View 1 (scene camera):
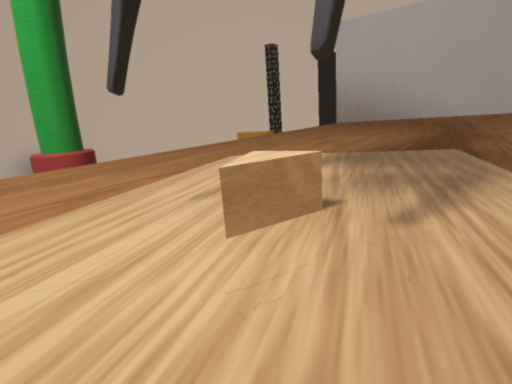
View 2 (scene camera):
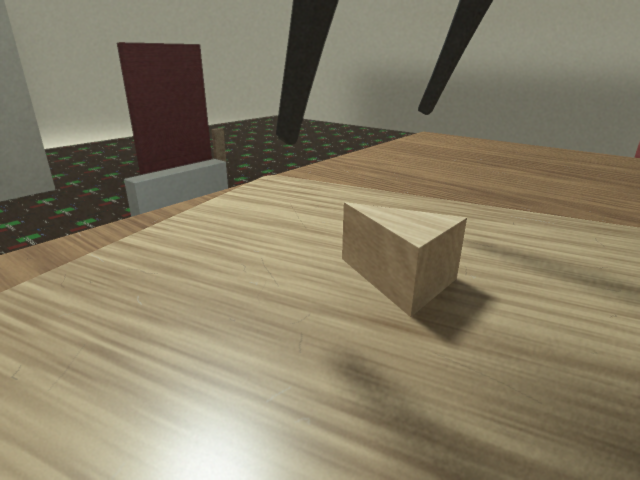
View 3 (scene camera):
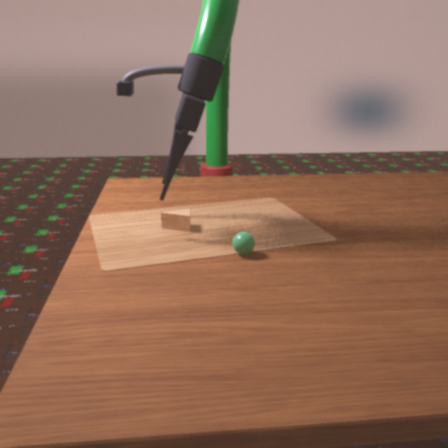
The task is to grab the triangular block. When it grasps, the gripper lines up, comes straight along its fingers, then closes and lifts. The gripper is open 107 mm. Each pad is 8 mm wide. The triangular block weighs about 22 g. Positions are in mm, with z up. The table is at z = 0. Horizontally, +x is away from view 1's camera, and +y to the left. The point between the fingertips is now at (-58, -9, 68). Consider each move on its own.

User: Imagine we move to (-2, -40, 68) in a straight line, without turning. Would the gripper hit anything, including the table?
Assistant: No

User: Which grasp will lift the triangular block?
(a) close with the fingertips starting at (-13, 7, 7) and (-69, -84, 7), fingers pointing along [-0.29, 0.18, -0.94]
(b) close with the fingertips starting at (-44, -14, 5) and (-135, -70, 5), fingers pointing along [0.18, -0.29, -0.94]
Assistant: (a)

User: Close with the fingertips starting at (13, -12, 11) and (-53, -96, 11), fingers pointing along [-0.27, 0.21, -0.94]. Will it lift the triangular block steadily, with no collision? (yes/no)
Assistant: no

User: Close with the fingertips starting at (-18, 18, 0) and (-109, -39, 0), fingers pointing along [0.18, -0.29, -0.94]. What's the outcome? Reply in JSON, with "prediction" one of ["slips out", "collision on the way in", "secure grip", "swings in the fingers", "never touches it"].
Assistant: {"prediction": "collision on the way in"}

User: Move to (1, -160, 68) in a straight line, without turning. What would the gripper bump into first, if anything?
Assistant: Nothing
